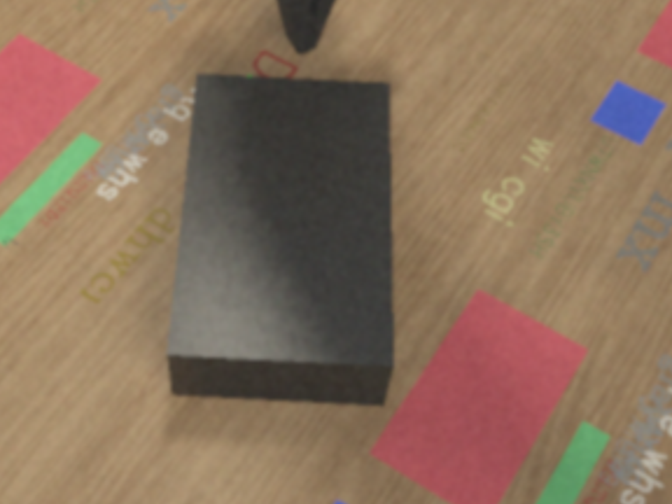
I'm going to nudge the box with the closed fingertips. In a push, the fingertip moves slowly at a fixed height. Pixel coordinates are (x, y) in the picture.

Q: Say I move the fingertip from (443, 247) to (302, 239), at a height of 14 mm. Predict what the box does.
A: It slides along with almost no turn.
